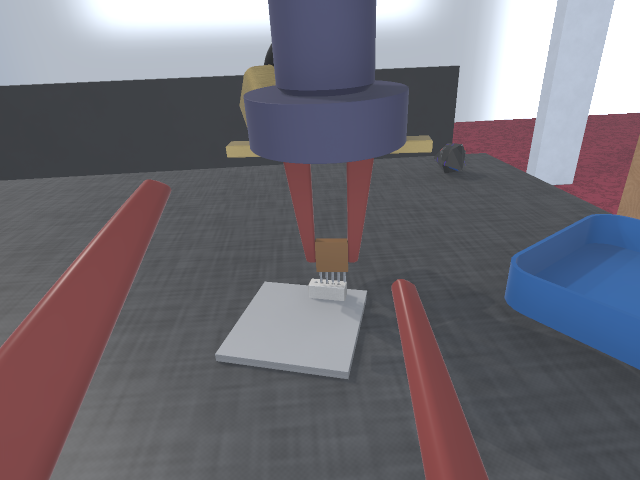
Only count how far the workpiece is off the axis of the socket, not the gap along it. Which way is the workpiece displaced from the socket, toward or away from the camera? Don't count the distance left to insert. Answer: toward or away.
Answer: toward
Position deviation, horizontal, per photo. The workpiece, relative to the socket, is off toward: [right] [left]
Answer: Right
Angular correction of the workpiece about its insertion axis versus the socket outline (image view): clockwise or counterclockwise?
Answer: clockwise
